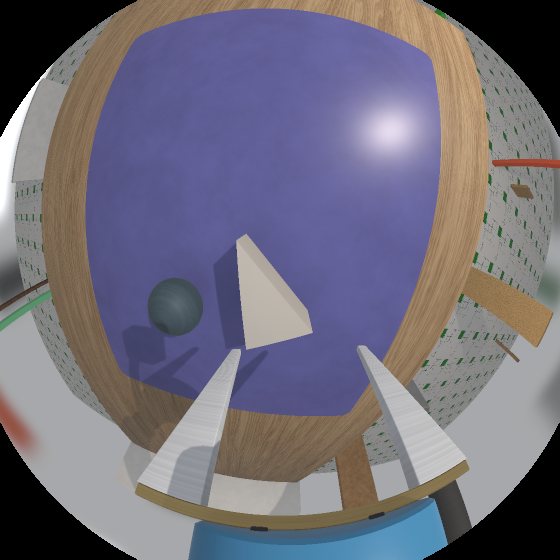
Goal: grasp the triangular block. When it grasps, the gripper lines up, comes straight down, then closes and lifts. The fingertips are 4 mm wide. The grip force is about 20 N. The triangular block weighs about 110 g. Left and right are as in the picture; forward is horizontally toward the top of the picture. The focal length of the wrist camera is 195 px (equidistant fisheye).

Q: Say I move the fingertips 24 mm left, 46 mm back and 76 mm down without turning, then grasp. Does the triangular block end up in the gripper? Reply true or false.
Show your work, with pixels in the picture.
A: Open fingertips: [235, 335] and [304, 336]
Their height above the table: 12 mm
Way in: clear.
Between the pads: nothing. They close 4 mm to the side of it.
Answer: false

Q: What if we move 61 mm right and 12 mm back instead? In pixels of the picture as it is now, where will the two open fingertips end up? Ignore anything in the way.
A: [334, 363] and [421, 350]

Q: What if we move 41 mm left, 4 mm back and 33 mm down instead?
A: [200, 324] and [291, 326]

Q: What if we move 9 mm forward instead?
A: [239, 340] and [359, 337]

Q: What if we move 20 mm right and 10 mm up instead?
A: [272, 362] and [389, 353]

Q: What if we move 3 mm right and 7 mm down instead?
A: [247, 344] and [358, 340]

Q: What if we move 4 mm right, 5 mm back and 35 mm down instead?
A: [254, 327] and [346, 324]

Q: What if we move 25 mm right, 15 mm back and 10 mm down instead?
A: [280, 358] and [378, 351]

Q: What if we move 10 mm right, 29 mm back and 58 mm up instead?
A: [250, 457] and [386, 444]
